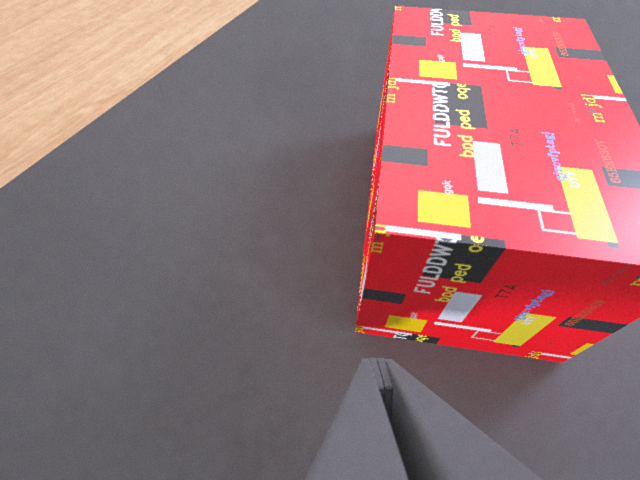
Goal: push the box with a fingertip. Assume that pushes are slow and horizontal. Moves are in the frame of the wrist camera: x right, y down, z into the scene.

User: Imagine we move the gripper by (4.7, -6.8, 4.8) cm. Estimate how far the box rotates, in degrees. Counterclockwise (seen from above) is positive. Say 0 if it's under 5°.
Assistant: 0

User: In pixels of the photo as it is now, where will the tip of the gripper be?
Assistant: (465, 189)

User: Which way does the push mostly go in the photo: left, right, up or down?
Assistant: up

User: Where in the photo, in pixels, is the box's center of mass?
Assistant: (472, 171)

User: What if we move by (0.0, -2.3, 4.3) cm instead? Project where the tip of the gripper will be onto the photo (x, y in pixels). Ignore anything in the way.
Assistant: (360, 291)

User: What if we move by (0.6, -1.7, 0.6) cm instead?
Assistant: (391, 326)

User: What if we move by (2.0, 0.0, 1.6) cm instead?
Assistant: (424, 365)

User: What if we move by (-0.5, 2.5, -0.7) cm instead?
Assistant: (362, 474)
